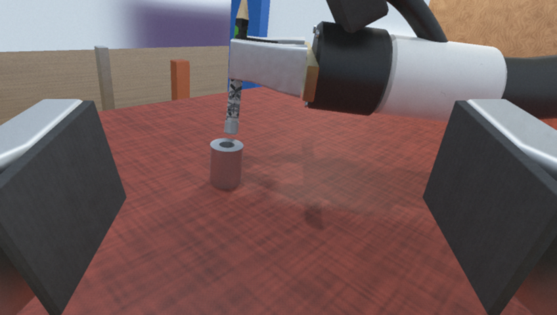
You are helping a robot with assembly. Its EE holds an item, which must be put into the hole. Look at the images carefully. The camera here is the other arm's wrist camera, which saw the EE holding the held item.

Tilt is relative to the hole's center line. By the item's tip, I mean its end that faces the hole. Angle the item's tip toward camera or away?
away
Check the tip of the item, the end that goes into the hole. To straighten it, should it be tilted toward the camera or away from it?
Away from it
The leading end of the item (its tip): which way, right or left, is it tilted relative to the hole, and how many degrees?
Left, 3°
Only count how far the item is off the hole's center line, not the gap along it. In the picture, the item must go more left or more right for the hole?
More left
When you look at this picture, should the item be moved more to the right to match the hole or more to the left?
left
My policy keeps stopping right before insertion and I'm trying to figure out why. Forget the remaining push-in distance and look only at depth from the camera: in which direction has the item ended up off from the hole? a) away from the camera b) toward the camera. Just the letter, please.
a
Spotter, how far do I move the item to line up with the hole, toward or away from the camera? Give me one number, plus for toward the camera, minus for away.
+14 mm
